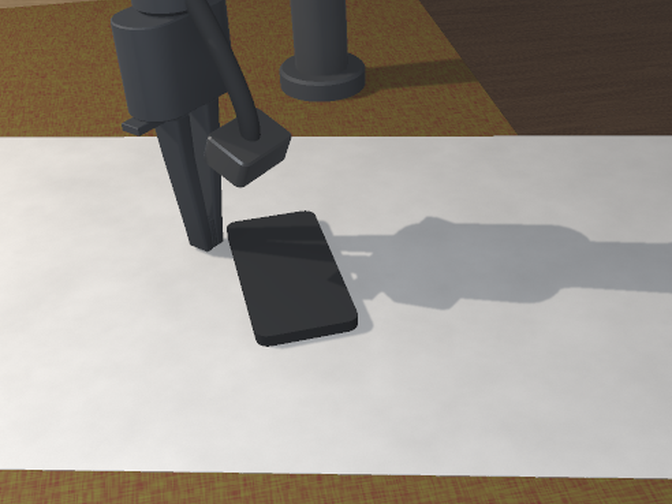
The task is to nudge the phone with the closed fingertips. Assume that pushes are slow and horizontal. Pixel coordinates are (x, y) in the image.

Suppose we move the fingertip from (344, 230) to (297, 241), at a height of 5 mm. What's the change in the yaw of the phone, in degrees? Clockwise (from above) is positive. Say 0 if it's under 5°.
-18
